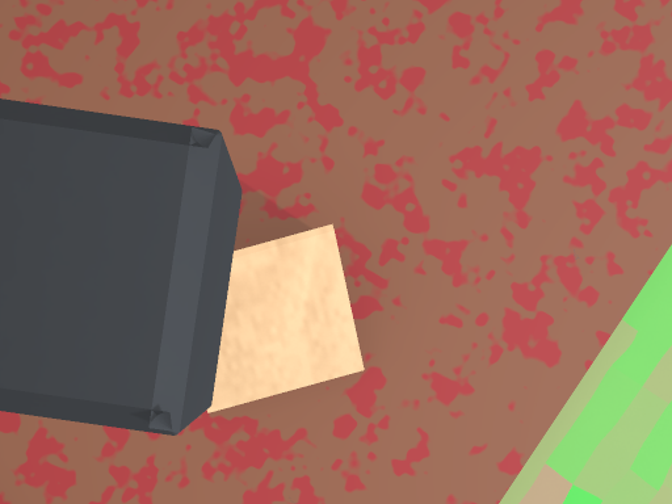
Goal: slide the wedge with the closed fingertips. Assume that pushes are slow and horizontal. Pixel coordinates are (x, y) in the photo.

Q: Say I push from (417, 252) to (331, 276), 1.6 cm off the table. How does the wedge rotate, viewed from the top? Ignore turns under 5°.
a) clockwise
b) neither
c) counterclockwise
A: b
